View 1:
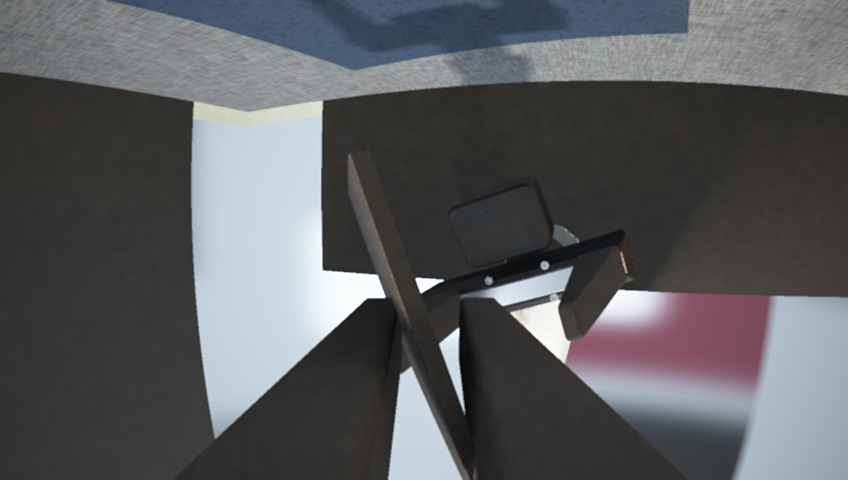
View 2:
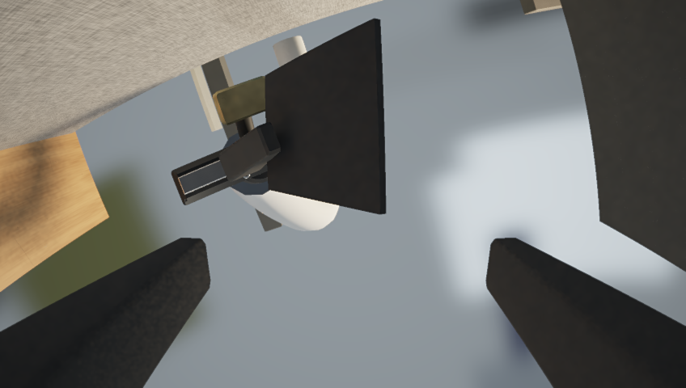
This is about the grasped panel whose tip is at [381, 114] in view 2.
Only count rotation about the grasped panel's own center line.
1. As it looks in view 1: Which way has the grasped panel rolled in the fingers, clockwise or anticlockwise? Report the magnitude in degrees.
Anticlockwise, 19.1°
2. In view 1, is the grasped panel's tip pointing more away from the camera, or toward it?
Away
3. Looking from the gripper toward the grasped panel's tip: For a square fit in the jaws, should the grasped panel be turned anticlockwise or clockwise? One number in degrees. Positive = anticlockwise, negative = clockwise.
-19.1
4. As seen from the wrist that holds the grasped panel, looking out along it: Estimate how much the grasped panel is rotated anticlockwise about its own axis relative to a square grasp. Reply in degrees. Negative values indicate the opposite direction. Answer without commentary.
19.1
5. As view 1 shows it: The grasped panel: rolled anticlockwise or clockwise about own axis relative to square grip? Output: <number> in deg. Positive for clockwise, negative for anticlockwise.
-19.1
